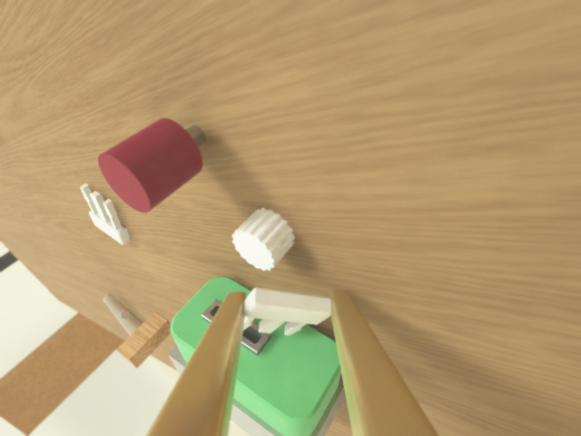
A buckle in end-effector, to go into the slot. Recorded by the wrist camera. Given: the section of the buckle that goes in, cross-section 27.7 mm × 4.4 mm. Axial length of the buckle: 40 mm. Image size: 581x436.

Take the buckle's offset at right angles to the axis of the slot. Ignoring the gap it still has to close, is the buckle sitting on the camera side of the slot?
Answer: Yes

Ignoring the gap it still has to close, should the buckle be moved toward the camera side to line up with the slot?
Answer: No

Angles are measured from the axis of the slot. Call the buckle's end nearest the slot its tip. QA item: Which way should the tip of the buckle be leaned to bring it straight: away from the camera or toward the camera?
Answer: The tip should be leaned 17.1° toward the camera.

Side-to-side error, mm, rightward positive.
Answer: 12.9 mm

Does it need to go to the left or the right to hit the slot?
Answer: left

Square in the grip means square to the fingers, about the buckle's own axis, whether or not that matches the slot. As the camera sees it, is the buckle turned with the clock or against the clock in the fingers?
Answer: with

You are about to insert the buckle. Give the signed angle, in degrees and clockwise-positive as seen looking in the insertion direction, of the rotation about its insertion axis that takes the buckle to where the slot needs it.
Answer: +34.9°

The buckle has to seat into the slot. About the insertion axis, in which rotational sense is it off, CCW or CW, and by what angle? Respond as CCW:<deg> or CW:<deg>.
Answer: CCW:34.9

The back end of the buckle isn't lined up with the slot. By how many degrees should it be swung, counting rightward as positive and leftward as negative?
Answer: -15.9°

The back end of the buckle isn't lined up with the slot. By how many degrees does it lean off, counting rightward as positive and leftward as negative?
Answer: +15.9°

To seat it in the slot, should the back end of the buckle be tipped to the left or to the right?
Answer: left
